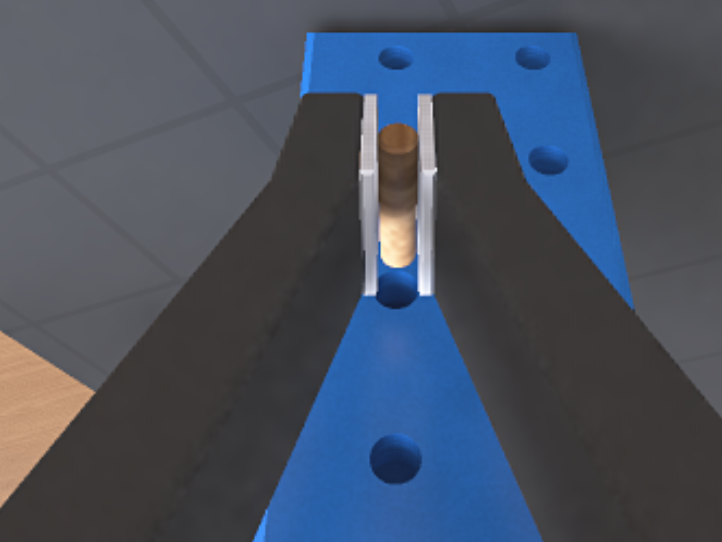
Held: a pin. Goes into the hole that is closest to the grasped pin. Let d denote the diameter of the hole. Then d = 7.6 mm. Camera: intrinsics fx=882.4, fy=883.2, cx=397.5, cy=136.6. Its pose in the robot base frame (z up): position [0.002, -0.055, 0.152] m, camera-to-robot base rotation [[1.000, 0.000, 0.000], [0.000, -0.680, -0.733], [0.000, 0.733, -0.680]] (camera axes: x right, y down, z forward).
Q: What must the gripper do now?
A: It's lined up and straight, so slide it straight in.
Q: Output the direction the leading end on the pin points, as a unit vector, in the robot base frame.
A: [0.00, -1.00, -0.01]
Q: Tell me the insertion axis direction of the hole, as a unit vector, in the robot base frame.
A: [0.00, -1.00, 0.00]
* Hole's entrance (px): (395, 289)
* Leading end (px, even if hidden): (398, 254)
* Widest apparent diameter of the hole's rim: 45 px
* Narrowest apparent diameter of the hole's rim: 38 px
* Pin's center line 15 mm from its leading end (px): (398, 195)
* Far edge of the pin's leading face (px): (398, 243)
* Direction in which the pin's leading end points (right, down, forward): [0.00, 0.67, 0.74]
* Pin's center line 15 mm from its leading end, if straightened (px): (398, 195)
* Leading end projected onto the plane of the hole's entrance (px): (398, 288)
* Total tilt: 1°
